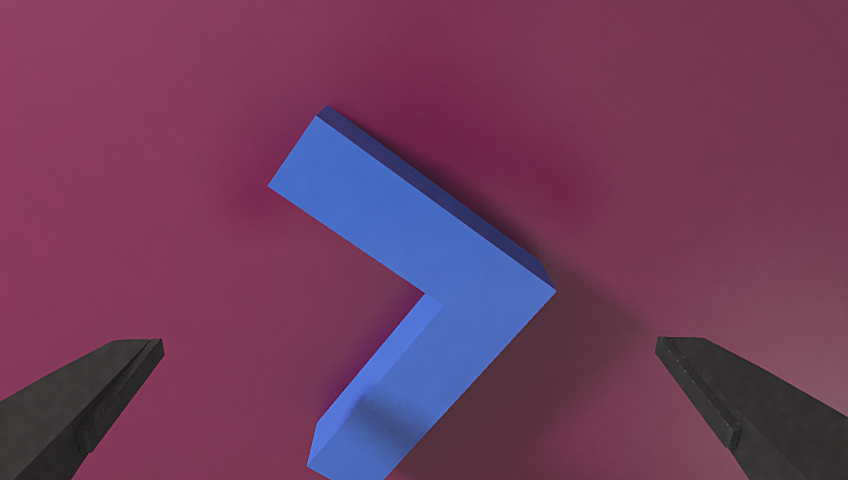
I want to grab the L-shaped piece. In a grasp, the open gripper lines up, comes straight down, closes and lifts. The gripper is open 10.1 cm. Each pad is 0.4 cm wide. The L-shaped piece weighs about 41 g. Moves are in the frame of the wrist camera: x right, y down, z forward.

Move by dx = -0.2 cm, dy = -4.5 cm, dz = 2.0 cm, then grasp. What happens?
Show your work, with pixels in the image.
Open fingertips: (193, 141) and (611, 142)
Their height above the table: 0.4 cm
Way in: clear.
The fingers overlap it by 1.4 cm from their tips.
They meet a corner or a slope.
That's too steep for friction to hold.
Answer: It slips out as the fingers close.
